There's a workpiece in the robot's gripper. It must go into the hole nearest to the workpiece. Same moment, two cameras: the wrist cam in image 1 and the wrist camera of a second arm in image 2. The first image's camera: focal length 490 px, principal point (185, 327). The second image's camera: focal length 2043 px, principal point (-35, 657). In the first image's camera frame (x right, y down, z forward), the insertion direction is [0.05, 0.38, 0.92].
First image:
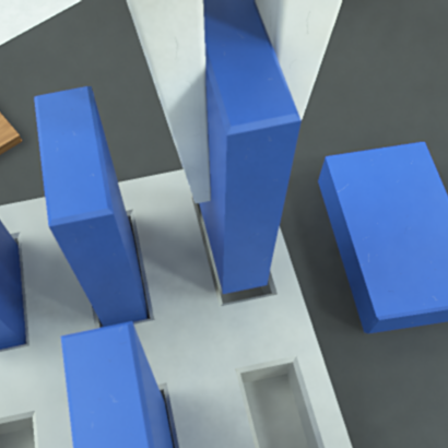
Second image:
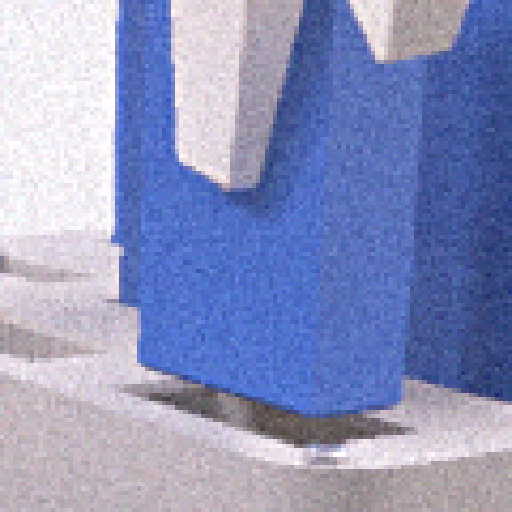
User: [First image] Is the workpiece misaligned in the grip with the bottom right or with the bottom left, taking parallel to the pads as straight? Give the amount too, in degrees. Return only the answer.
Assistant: 0°
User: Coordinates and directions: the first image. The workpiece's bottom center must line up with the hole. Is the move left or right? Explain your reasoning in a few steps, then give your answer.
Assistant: Bottom at (230, 240), hole at (232, 243)
Gap along the axis ≈ 2.3 mm
Pushed straight in, it lands at (230, 244)
Its miss has a component of 2.4 px left
Scale that way ≈ 3.3 px/mm
Offset = 2.4 / 3.3 = 0.7 mm
Answer: right
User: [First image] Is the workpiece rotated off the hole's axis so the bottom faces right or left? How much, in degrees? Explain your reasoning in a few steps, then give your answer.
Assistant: Bottom at (230, 240)
50 mm back along its center line: (236, 108)
If it were straight, that would be at (238, 107)
The difference has a component of 1.4 px left
At about 4.9 px/mm, that's 1.4 / 4.9 = 0.3 mm
Its top leans asin(0.3 / 50) = 0° that way
Answer: 0°
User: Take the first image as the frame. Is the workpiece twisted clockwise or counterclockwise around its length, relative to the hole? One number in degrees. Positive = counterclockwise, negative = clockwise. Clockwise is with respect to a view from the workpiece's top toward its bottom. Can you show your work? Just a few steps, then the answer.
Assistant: Across its bottom, its midline runs from (212, 243) to (248, 236)
Matched to the hole, that would run from (212, 243) to (248, 236)
So it's rolled about 0°
Answer: 0
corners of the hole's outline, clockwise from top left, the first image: (196, 199), (241, 190), (272, 291), (222, 302)
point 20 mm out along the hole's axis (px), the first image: (235, 203)
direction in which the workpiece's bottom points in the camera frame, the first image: [0.06, 0.38, 0.93]
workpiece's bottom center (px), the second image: (262, 388)
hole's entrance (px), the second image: (256, 408)
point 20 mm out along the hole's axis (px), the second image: (264, 239)
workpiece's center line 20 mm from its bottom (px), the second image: (271, 218)
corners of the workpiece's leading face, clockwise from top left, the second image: (146, 369), (219, 361), (390, 409), (312, 419)
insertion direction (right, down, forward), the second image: [0.00, 0.95, 0.33]
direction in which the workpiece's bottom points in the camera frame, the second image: [0.00, 0.95, 0.32]
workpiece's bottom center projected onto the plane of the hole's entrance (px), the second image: (261, 407)
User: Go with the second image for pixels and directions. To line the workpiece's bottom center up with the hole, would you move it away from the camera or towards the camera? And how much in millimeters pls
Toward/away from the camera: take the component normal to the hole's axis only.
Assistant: 0.5 mm towards
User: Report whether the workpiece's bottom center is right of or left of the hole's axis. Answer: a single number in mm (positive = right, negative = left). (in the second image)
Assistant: 0.6
